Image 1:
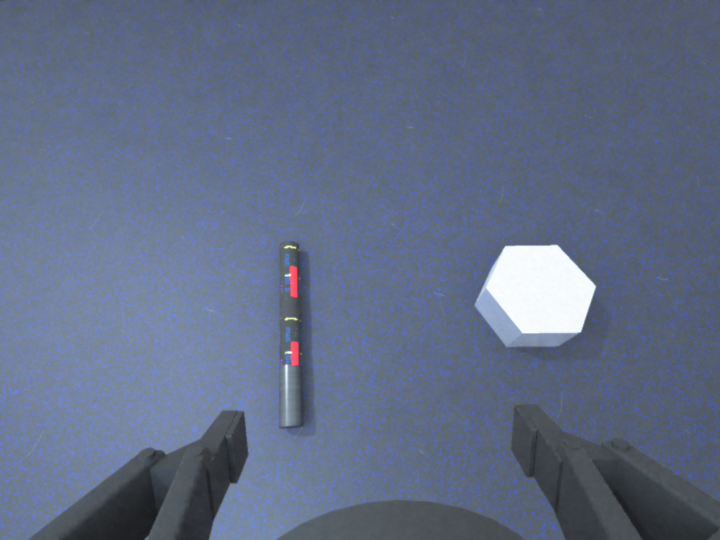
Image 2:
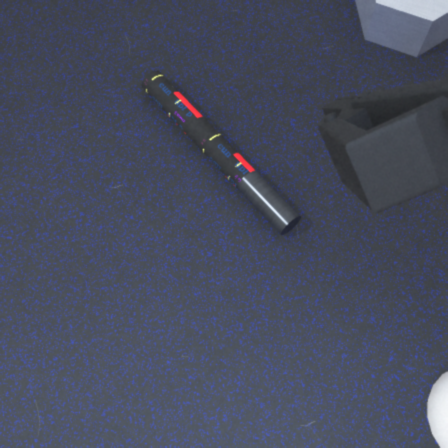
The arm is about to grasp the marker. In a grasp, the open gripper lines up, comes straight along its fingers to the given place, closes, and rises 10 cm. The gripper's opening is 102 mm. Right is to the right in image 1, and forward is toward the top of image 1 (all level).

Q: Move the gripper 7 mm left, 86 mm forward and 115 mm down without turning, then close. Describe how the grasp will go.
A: A finger hits the marker on the way in.
